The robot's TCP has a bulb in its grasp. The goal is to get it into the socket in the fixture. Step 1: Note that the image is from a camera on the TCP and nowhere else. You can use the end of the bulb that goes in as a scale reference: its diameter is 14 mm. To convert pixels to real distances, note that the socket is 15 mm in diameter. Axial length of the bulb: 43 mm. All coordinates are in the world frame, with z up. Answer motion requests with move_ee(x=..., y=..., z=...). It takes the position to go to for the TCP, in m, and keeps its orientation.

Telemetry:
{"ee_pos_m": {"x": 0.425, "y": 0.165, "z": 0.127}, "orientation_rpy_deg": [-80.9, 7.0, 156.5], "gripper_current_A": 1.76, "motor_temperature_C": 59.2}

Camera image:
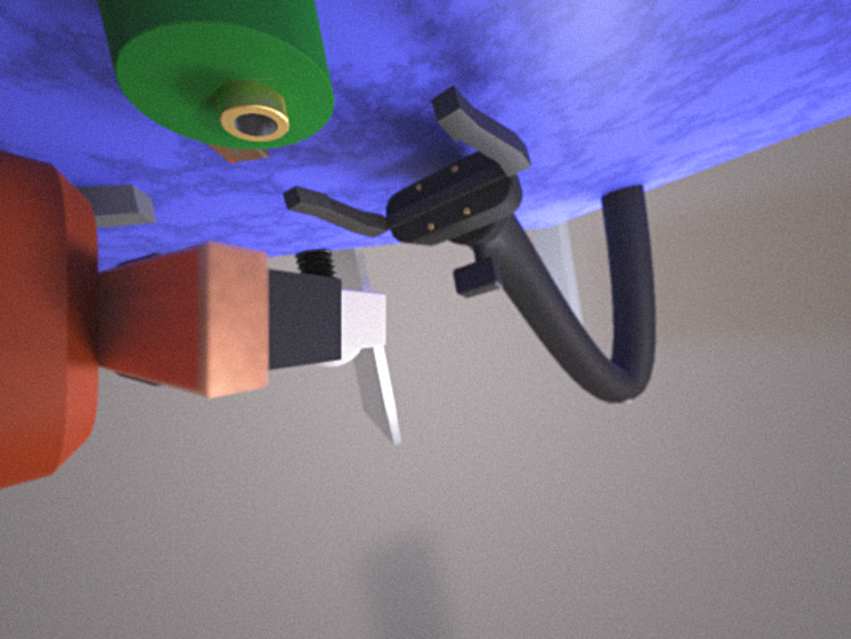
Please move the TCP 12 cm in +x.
move_ee(x=0.545, y=0.165, z=0.127)
